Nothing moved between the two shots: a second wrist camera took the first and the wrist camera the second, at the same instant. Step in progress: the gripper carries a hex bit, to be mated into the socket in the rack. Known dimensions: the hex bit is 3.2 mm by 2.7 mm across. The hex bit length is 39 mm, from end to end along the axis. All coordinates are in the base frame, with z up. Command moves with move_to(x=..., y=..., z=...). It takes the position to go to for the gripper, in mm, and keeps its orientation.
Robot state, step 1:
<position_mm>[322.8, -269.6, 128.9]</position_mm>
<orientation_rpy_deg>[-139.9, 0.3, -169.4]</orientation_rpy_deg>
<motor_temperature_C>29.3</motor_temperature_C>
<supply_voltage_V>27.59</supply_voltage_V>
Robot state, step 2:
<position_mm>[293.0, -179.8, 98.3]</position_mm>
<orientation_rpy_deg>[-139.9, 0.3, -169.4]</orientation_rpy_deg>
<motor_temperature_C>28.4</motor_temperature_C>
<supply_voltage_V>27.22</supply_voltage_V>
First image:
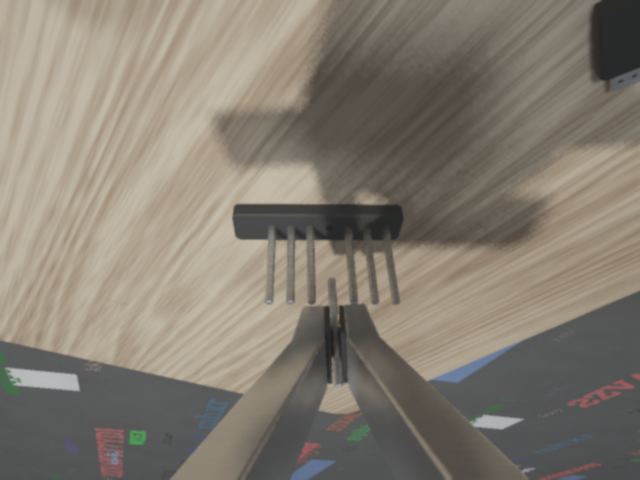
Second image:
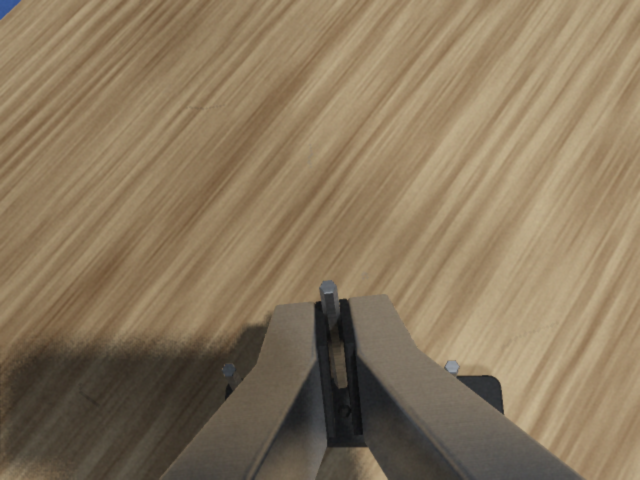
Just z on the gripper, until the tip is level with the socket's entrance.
move_to(x=293.0, y=-179.8, z=73.5)
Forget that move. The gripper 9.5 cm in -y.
move_to(x=293.0, y=-274.8, z=98.3)
